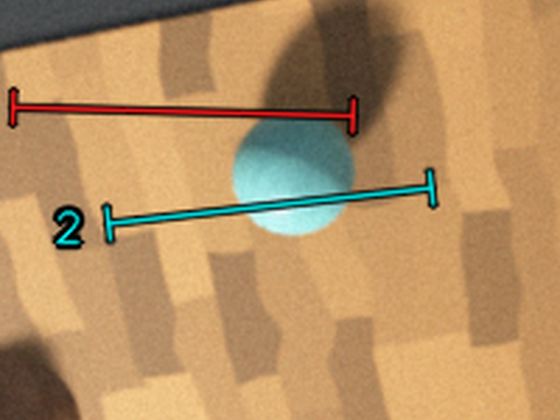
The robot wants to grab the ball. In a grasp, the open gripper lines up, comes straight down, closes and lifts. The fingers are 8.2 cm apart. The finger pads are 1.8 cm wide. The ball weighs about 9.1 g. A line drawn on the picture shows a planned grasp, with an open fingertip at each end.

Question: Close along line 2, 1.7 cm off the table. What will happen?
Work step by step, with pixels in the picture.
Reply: Open fingertips: (108, 223) and (431, 188)
Way in: clear.
The fingers overlap it by 1.4 cm from their tips.
Width at the pads: 2.9 cm
Once gripped, the pads press on it about 10° from head-on.
Weight: about 9.1 g
Center of mass: (293, 172), 0.7 cm horizontally from the middle of where it's gripped
The pads can hold that.
Answer: It's held firmly, and lifts cleanly.
